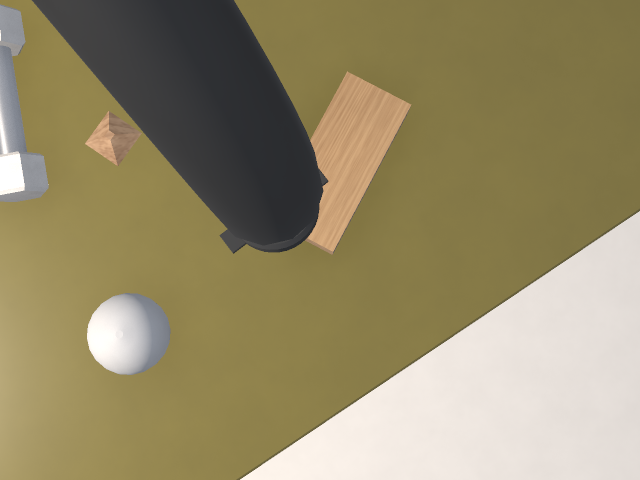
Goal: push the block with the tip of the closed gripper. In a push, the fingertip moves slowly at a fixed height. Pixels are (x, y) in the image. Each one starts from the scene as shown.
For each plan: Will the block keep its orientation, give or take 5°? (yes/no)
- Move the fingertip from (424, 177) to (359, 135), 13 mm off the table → no
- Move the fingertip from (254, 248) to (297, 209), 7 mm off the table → yes
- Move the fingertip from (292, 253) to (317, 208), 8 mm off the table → yes
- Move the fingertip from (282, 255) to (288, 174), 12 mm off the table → no
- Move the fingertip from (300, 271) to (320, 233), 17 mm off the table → yes
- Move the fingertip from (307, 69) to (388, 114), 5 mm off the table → no
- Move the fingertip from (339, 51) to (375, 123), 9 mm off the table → no
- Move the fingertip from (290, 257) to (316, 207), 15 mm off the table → yes
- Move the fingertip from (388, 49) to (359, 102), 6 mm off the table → yes
